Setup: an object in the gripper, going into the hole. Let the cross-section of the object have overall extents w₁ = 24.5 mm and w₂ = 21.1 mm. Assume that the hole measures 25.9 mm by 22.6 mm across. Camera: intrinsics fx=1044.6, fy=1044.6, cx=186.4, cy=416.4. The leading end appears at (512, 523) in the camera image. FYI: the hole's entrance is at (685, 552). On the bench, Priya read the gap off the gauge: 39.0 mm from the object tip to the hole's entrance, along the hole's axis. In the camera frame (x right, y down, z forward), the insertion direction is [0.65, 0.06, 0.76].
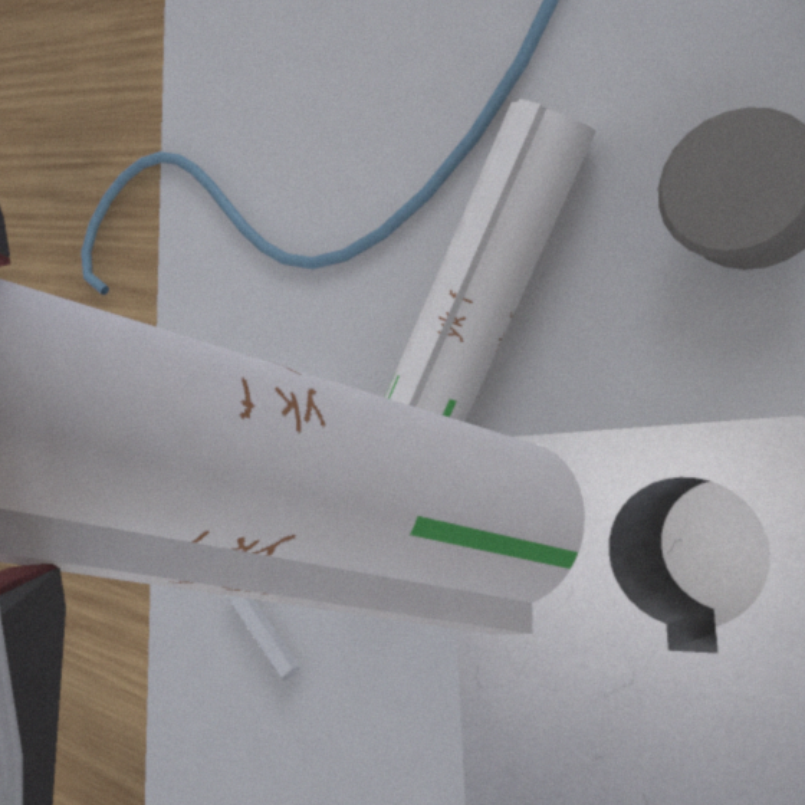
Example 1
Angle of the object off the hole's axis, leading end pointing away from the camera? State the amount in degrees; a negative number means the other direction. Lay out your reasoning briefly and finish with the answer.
Leading end at (512, 523)
50 mm back along its center line: (194, 447)
If it were straight, that would be at (285, 535)
The difference has a component of 96.2 px further from the camera
At about 8.25 px/mm, that's 96.2 / 8.25 = 11.7 mm
Its tail end leans asin(11.7 / 50) = 14° that way, so its leading end points nearer to the camera
So: -14
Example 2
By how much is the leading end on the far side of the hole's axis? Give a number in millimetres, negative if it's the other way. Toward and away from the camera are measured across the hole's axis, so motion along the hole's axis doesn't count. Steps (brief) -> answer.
Leading end at (512, 523), hole at (685, 552)
Gap along the axis ≈ 39.0 mm
Pushed straight in, it lands at (615, 518)
Its miss has a component of 63.6 px further from the camera
Scale that way ≈ 6.81 px/mm
Offset = 63.6 / 6.81 = 9.3 mm
So: 9.3
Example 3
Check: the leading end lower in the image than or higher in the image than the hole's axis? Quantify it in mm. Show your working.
Leading end at (512, 523), hole at (685, 552)
Gap along the axis ≈ 39.0 mm
Pushed straight in, it lands at (615, 518)
Its miss has a component of 40.9 px toward the top of the picture
Scale that way ≈ 6.64 px/mm
Offset = 40.9 / 6.64 = 6.2 mm
So: 6.2 mm higher
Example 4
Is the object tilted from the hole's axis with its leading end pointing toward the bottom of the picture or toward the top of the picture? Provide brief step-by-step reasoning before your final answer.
Leading end at (512, 523)
50 mm back along its center line: (194, 447)
If it were straight, that would be at (285, 535)
The difference has a component of 103.5 px toward the top of the picture
At about 10.36 px/mm, that's 103.5 / 10.36 = 10.0 mm
Its tail end leans asin(10.0 / 50) = 12° that way, so its leading end points toward the bottom of the picture
So: Down
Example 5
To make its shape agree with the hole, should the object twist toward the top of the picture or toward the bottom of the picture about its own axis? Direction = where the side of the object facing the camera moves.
Down
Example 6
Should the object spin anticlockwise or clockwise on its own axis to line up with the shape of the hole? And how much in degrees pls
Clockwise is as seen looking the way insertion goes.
4 degrees clockwise
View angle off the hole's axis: 15 degrees
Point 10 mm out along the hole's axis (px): (665, 555)
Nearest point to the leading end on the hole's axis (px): (592, 566)
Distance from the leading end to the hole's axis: 11.2 mm
